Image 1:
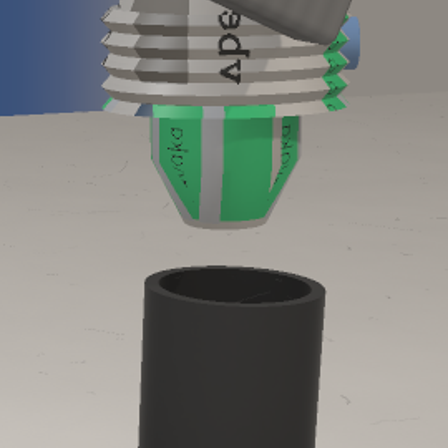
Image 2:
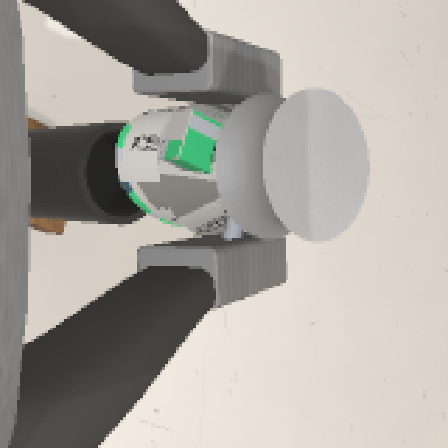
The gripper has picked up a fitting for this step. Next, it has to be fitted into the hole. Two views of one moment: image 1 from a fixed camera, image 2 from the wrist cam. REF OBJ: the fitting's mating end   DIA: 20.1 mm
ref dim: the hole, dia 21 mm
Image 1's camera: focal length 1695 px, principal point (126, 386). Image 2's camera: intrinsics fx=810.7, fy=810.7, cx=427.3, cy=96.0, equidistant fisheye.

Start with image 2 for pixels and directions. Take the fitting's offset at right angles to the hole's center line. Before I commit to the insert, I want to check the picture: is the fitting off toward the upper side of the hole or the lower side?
It's off toward the upper side in the picture.
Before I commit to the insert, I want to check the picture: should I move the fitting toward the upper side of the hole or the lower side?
Move it toward the lower side in the picture.
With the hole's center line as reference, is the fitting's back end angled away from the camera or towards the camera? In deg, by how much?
towards, 3°
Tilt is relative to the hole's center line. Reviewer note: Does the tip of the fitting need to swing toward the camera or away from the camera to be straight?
The tip needs to swing 3° toward the camera.
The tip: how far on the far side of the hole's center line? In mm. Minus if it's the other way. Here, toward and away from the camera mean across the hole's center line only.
-1.6
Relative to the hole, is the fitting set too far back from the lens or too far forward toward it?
Too far forward toward the lens, 1.6 mm.
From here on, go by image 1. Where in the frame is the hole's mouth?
(234, 285)
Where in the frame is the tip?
(225, 221)
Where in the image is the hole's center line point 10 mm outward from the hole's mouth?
(238, 213)
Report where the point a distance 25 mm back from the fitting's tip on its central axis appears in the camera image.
(225, 33)
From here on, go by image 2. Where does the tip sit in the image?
(137, 170)
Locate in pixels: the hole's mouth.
(121, 173)
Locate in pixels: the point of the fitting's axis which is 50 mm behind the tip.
(287, 165)
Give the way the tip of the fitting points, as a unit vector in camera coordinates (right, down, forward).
[-0.81, 0.08, 0.58]
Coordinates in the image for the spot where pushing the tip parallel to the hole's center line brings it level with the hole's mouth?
(116, 170)
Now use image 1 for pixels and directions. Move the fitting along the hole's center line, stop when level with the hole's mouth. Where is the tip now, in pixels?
(221, 284)
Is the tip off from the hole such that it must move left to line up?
no
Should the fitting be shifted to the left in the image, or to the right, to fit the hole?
It should be shifted to the right.
